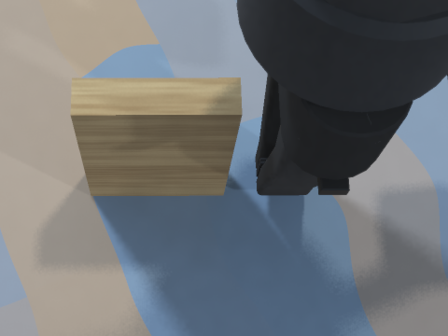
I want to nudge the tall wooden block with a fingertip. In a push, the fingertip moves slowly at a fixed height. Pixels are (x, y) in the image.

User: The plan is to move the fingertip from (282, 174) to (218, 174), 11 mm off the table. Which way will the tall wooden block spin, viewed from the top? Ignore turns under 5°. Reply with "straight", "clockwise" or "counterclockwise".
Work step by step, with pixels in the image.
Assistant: In the image, it goes mostly left.
The center of mass is at (156, 144). Projected to the push's height, it's at (157, 173).
The push's line passes through the center of mass.
Pushing left, through the center of mass, slides it with almost no turn.
Answer: straight
